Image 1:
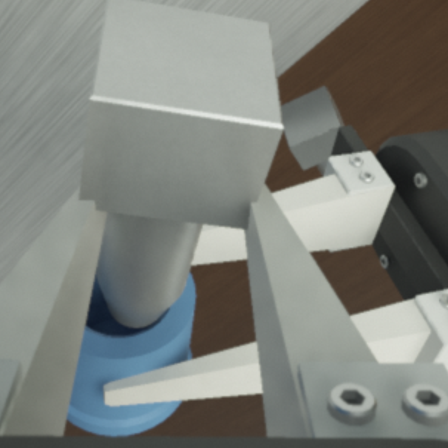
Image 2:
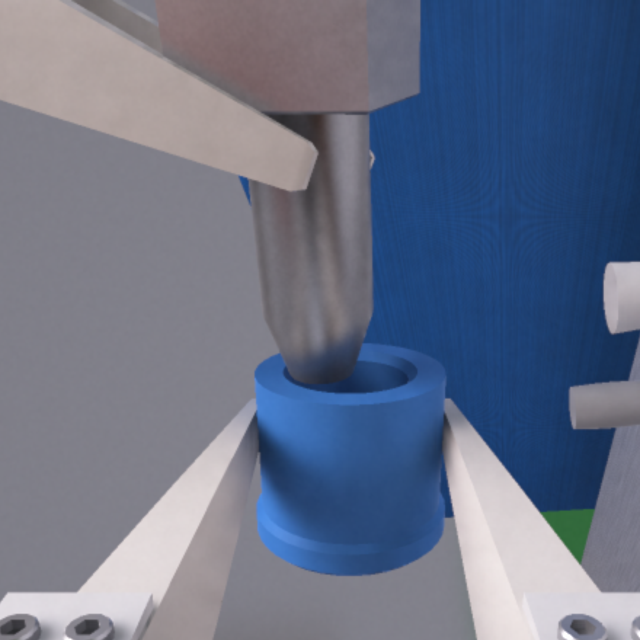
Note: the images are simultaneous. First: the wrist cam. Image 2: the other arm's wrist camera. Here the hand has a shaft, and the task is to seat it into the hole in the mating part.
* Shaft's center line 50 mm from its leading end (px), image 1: [163, 175]
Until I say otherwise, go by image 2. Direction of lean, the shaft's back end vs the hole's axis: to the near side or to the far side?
Near side
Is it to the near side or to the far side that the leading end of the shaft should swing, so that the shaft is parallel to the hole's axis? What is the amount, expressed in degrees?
Near side, 6 degrees
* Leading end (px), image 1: [134, 305]
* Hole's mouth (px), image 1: [119, 291]
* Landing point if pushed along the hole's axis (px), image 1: [134, 307]
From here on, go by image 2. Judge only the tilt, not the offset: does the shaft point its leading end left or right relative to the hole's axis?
Right
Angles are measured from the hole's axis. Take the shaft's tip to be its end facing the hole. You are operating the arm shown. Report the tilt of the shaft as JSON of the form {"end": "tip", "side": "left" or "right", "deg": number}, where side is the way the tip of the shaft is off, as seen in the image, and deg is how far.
{"end": "tip", "side": "right", "deg": 2}
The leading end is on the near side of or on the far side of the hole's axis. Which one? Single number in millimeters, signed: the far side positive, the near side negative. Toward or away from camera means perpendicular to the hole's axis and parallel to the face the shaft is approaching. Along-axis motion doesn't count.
-2.8
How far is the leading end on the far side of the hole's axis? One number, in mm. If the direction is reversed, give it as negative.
-2.8
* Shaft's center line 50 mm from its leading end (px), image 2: [306, 127]
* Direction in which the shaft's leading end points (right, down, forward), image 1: [-0.19, 0.70, 0.69]
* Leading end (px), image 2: [321, 370]
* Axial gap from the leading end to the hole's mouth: 0.9 mm
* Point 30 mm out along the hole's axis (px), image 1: [119, 218]
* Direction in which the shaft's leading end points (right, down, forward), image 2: [0.03, 0.87, 0.49]
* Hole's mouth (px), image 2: [350, 370]
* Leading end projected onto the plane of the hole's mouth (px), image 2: [322, 374]
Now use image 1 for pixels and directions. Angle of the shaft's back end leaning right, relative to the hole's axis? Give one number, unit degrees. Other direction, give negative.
6
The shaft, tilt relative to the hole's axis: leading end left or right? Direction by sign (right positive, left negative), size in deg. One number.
-6
